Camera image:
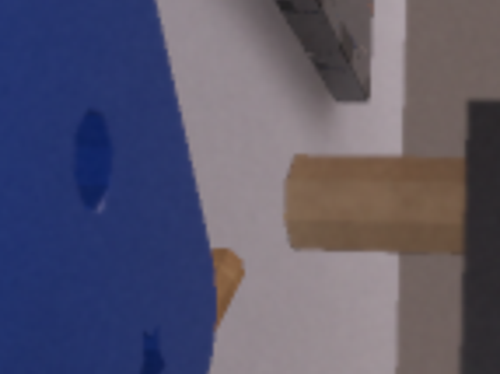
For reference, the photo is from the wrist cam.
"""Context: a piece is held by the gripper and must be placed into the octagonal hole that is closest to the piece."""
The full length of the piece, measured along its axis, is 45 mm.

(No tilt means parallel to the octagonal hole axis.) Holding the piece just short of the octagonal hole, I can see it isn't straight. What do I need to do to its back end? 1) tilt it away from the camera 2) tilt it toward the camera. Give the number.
1
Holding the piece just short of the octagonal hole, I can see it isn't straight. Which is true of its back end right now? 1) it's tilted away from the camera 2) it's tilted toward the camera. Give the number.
2
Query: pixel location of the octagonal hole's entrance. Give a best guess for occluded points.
[94, 160]
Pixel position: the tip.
[297, 202]
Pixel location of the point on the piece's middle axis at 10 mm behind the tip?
[401, 205]
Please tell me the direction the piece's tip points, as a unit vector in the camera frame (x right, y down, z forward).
[-0.99, -0.03, 0.14]
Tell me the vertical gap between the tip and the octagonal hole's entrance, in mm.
19.8 mm
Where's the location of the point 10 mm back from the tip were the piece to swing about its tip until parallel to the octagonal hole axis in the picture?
[402, 205]
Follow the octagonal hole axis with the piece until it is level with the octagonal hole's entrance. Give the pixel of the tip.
[91, 198]
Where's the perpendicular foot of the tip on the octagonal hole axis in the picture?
[299, 163]
